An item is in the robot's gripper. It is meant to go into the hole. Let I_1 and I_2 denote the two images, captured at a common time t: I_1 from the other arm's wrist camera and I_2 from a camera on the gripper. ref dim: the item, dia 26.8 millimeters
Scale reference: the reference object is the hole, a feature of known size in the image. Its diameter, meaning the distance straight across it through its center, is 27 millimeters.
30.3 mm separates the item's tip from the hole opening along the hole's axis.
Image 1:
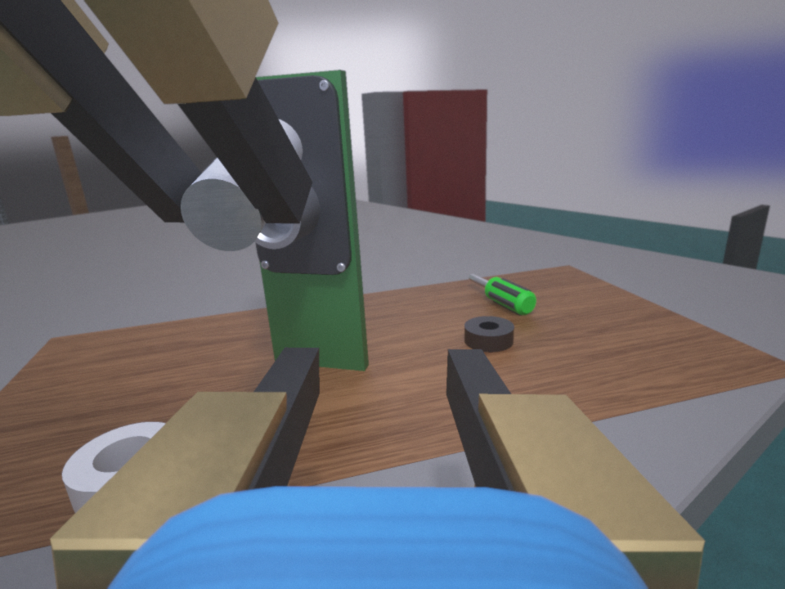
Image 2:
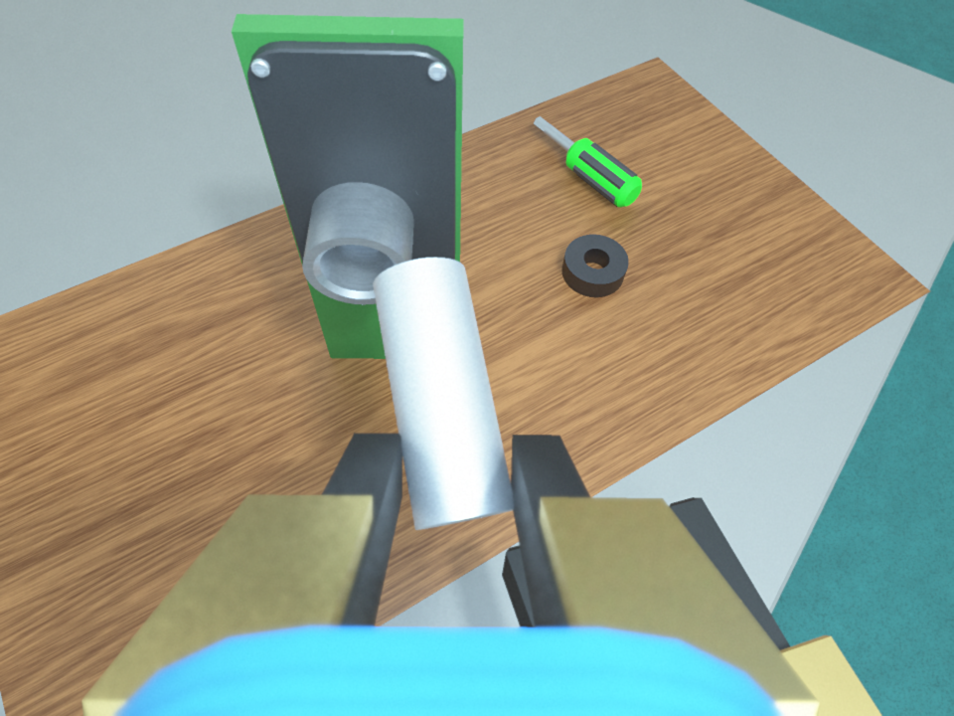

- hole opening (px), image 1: (268, 215)
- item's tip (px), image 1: (272, 147)
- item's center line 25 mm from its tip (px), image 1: (257, 168)
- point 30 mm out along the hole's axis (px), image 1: (238, 227)
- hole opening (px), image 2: (357, 273)
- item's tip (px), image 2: (419, 278)
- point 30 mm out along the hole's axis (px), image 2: (349, 344)
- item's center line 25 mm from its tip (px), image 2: (435, 360)
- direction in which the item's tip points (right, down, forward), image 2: [-0.20, -0.95, 0.26]
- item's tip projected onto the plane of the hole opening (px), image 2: (423, 200)
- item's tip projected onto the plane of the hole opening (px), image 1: (302, 143)
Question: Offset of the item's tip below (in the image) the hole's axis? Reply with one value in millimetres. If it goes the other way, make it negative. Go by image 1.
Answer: -30.4
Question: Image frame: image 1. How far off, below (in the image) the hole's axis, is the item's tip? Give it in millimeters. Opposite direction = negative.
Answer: -30.4
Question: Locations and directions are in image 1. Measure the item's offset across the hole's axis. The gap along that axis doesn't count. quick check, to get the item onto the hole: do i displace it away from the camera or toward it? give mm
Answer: away from the camera, 32.4 mm
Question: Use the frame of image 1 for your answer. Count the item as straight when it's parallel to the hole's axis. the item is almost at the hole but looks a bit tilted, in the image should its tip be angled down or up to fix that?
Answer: its tip should be angled down.
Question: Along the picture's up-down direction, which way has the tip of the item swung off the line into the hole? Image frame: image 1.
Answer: Upward
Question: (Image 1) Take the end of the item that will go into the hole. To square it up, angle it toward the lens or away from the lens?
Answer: Toward the lens
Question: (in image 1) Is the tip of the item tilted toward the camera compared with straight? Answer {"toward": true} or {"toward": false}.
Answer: {"toward": false}
